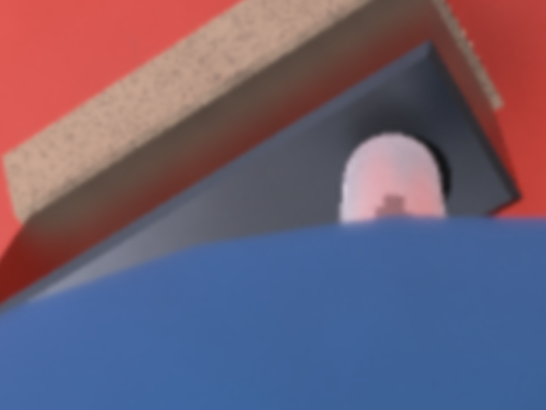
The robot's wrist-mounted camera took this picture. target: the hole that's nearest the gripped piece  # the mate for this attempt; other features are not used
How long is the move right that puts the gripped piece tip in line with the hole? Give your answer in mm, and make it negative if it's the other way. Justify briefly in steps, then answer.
Tip at (391, 180), hole at (405, 180)
Gap along the axis ≈ 12.1 mm
Pushed straight in, it lands at (390, 157)
Its miss has a component of 13.5 px left
Scale that way ≈ 6.29 px/mm
Offset = 13.5 / 6.29 = 2.1 mm
So: 2.1

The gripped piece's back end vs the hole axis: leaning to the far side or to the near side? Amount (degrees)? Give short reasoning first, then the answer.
If it were straight, the gripped piece would be seen about 17° from end-on
It's seen about 14° from end-on
Its back end leans 17 - 14 = 3° to the near side, so its tip points to the far side
So: Near side, 3°

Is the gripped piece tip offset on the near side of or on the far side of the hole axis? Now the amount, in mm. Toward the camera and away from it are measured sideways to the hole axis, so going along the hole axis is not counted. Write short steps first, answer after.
Tip at (391, 180), hole at (405, 180)
Gap along the axis ≈ 12.1 mm
Pushed straight in, it lands at (390, 157)
Its miss has a component of 24.7 px to the near side
Scale that way ≈ 6.11 px/mm
Offset = 24.7 / 6.11 = 4.0 mm
So: Near side, 4.0 mm

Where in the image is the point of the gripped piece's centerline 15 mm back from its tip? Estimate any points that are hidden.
(392, 206)

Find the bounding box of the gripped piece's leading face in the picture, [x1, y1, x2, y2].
[349, 138, 433, 221]

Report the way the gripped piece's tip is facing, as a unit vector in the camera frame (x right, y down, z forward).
[0.01, -0.40, 0.92]

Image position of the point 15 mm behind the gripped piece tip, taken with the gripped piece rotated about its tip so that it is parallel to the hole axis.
(393, 212)

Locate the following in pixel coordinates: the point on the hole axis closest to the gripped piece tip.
(407, 204)
